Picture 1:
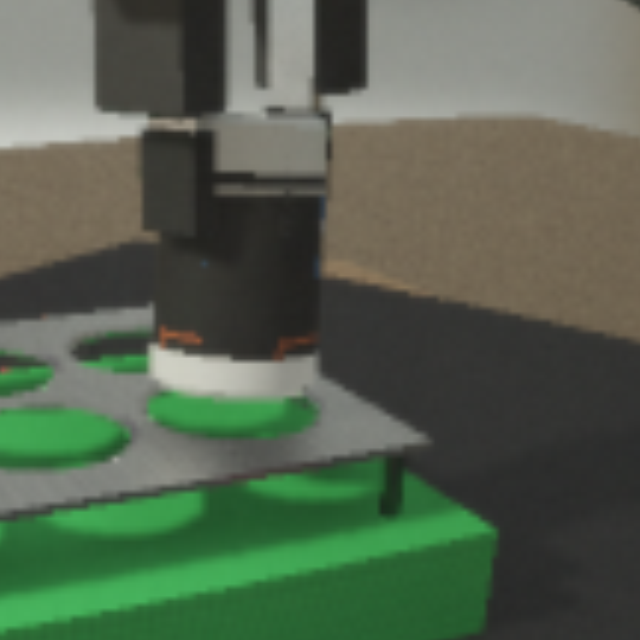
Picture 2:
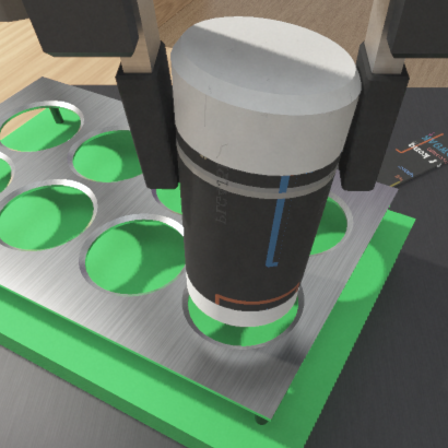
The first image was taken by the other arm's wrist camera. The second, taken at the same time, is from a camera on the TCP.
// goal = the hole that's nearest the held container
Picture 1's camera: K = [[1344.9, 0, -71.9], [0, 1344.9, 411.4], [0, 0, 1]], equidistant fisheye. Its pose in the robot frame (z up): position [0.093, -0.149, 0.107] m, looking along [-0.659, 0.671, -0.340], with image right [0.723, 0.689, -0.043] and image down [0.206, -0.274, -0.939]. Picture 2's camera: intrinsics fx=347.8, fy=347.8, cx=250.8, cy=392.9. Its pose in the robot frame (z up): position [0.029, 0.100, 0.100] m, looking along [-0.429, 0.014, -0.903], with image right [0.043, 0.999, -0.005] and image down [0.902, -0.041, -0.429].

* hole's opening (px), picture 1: (232, 404)
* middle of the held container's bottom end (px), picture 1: (232, 384)
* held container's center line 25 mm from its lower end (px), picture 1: (237, 274)
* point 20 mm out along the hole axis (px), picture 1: (235, 320)
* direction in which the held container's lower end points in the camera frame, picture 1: [-0.01, 0.97, 0.23]
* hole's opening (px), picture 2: (243, 297)
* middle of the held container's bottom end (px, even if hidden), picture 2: (242, 287)
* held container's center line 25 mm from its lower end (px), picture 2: (250, 221)
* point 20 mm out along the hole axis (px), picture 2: (241, 253)
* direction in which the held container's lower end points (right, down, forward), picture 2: [-0.11, 0.47, 0.88]
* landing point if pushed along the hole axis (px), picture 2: (242, 297)
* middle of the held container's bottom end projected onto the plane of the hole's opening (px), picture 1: (231, 404)

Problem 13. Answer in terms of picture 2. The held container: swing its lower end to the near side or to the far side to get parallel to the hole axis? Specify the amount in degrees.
2° to the far side

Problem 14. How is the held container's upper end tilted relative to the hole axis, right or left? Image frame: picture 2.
right

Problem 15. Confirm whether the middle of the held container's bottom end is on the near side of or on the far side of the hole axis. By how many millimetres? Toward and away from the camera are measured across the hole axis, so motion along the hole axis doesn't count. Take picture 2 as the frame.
0 mm
